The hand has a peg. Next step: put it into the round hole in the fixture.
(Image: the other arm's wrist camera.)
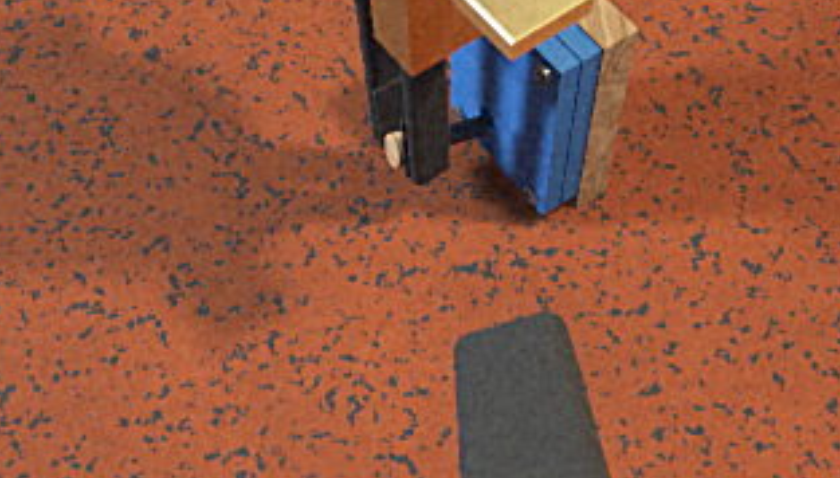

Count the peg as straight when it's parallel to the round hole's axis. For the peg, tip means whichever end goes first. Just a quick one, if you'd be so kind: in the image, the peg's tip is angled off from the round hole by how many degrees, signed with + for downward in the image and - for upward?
+13°
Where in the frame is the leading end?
x=484, y=124
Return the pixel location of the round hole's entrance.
x=487, y=117
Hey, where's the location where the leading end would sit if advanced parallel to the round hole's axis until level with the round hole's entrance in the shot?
x=486, y=123
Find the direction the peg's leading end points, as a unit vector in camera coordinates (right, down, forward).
[0.89, -0.30, 0.33]
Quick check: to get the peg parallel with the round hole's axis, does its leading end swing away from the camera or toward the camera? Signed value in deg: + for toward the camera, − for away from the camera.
2
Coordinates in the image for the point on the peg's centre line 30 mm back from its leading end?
x=394, y=150
